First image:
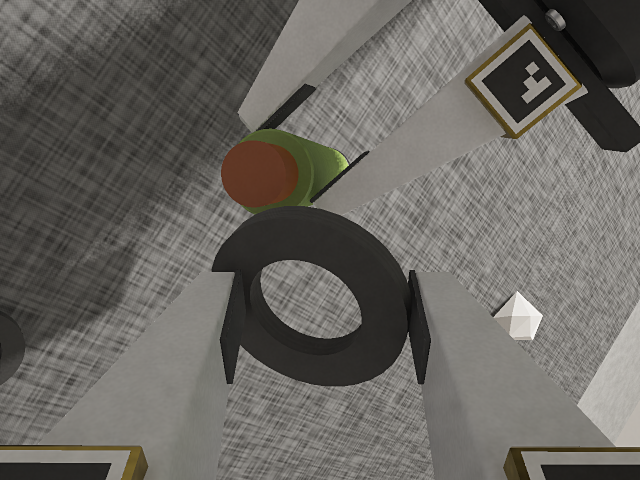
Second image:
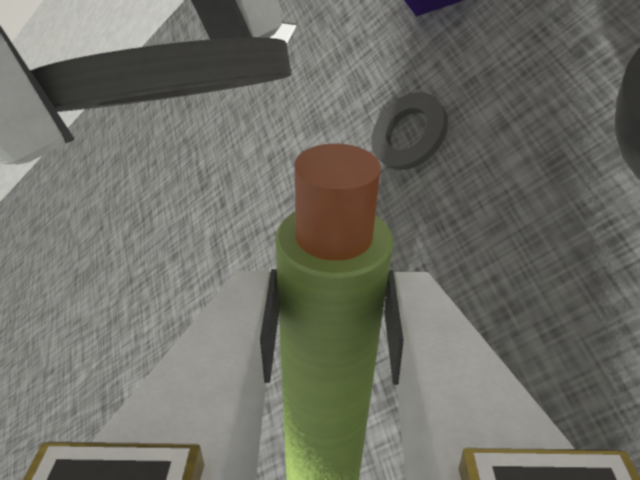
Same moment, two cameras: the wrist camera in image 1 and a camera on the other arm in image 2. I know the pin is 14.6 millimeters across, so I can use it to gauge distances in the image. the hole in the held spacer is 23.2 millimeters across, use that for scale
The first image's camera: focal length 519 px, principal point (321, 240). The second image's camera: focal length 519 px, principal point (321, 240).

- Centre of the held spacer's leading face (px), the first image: (312, 294)
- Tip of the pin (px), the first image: (253, 174)
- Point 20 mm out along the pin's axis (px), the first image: (223, 174)
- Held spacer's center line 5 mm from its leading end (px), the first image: (304, 309)
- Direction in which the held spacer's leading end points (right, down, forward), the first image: [0.31, -0.50, 0.81]
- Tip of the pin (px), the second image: (337, 164)
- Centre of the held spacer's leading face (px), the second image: (170, 94)
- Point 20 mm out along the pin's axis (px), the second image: (343, 45)
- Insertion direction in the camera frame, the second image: [-0.02, 0.77, 0.64]
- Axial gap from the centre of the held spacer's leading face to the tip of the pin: 9.7 mm
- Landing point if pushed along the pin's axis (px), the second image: (179, 146)
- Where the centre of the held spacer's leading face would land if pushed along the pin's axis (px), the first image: (319, 284)
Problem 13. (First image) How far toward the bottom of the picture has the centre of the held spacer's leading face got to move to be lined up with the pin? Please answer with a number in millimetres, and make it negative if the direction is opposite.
-24.2
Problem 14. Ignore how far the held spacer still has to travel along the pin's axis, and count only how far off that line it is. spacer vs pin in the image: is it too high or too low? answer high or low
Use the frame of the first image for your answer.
low
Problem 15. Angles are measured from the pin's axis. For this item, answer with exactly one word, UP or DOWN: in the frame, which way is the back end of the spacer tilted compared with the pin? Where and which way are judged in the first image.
DOWN
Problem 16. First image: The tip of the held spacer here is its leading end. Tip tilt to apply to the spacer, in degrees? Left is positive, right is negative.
+11°
